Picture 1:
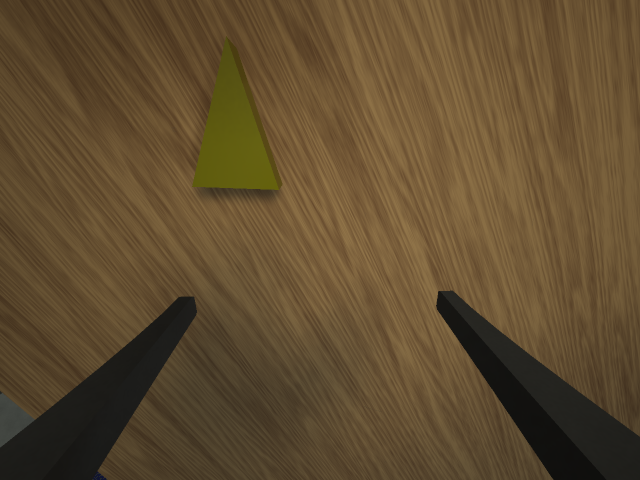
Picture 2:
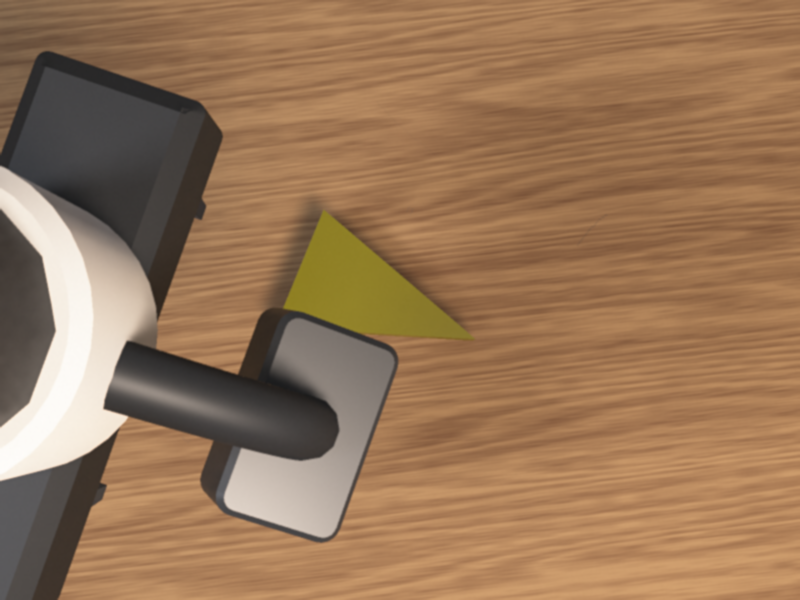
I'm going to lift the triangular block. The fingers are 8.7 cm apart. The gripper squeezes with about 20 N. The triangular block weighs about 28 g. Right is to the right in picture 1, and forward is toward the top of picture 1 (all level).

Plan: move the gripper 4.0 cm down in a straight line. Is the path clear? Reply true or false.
true
